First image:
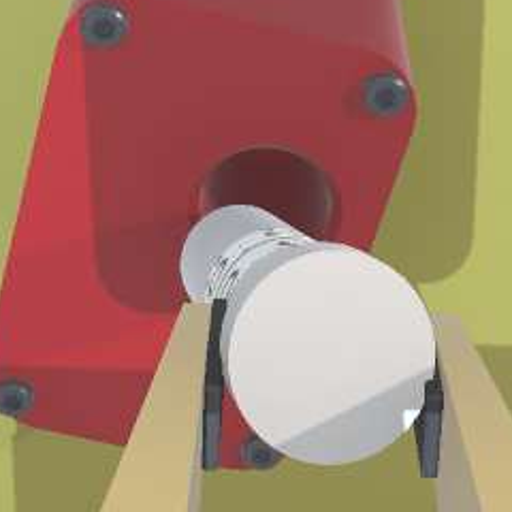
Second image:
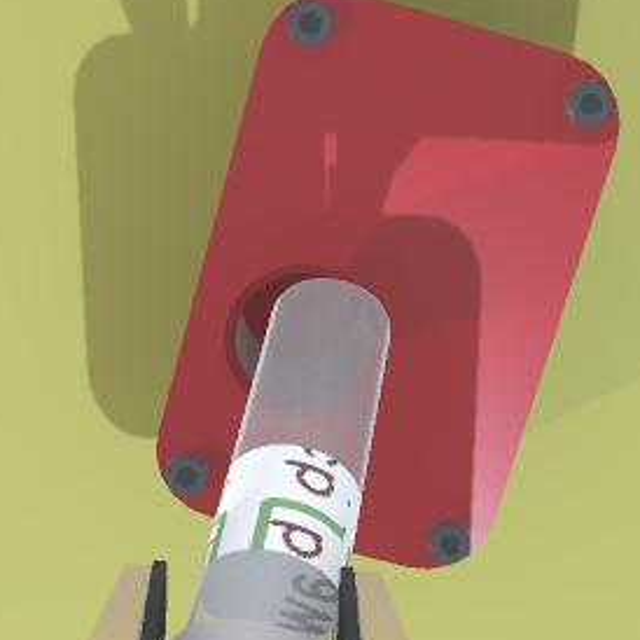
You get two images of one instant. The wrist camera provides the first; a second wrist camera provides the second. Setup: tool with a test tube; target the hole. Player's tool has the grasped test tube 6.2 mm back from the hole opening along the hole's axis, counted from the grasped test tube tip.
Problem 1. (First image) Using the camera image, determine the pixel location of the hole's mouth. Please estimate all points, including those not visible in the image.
(265, 211)
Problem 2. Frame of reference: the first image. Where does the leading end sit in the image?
(237, 262)
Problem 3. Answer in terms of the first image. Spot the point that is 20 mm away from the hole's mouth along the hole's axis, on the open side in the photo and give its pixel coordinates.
(262, 298)
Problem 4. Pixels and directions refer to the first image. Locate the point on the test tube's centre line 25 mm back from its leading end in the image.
(265, 290)
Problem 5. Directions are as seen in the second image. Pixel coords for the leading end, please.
(331, 320)
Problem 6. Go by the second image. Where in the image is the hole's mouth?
(303, 341)
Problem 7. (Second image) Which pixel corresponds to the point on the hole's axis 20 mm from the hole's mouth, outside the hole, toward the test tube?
(306, 377)
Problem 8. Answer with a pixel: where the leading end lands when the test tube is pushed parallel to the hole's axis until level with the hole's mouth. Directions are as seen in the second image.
(330, 311)
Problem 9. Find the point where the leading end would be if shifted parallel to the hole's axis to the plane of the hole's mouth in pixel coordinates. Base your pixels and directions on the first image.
(239, 236)
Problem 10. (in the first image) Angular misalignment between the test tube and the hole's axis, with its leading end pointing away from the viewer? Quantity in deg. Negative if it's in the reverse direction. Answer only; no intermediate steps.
28
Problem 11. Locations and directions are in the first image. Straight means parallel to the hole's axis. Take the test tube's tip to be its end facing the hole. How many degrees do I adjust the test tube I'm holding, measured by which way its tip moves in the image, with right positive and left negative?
8°
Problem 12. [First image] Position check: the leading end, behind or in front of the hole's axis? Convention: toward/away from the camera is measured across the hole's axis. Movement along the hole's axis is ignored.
behind
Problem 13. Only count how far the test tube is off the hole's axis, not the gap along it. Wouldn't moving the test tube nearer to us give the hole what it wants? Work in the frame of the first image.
Yes
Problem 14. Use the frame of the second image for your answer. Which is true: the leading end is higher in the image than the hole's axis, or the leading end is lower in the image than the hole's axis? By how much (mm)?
4 mm higher
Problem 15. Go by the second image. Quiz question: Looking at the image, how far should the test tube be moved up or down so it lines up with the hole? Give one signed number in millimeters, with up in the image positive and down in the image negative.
-4 mm
